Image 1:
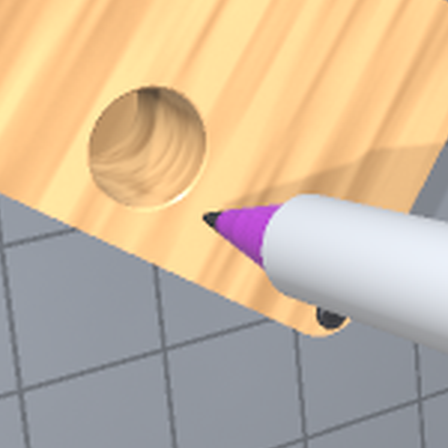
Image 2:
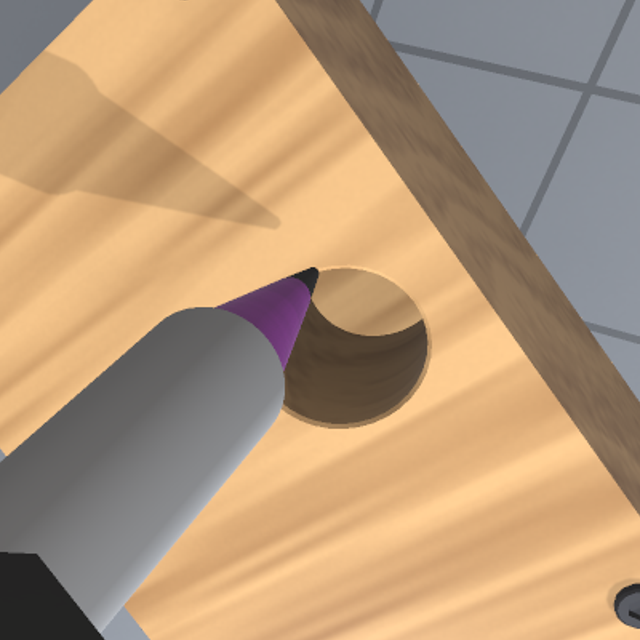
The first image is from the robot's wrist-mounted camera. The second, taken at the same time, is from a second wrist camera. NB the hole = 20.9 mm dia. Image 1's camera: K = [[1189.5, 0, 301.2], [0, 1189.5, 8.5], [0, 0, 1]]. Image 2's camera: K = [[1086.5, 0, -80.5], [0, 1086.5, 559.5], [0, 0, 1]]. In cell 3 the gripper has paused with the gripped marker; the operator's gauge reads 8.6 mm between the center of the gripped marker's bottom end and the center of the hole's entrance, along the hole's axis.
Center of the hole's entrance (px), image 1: x=150, y=149
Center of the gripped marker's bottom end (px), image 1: x=206, y=217
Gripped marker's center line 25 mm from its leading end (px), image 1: x=284, y=239
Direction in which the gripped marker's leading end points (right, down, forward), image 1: [-0.54, 0.01, 0.84]
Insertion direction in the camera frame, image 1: [-0.44, -0.12, 0.89]
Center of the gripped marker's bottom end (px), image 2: x=312, y=273
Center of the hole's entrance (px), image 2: x=338, y=349
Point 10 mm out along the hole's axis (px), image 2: x=326, y=376
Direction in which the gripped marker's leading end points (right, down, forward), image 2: [0.57, -0.51, 0.65]
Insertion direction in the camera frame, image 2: [0.45, -0.47, 0.76]
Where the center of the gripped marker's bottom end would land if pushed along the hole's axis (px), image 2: x=324, y=254
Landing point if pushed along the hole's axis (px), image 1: x=187, y=203
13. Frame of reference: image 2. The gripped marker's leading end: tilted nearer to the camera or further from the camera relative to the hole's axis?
Nearer
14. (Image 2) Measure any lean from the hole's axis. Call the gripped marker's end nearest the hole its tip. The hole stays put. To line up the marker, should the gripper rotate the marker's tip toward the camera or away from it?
Rotate the tip 8° away from the camera.
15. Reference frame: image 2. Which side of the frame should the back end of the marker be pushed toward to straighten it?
Right
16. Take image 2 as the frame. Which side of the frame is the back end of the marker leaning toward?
Left
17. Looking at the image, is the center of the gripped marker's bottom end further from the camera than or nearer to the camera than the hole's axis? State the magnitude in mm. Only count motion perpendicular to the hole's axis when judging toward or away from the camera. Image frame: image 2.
10.2 mm nearer
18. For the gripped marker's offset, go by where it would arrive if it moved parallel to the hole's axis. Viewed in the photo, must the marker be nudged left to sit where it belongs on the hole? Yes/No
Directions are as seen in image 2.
No
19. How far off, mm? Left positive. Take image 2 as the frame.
7.1 mm
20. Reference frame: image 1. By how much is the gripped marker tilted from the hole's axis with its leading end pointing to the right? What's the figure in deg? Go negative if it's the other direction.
-7
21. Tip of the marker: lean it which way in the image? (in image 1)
Right
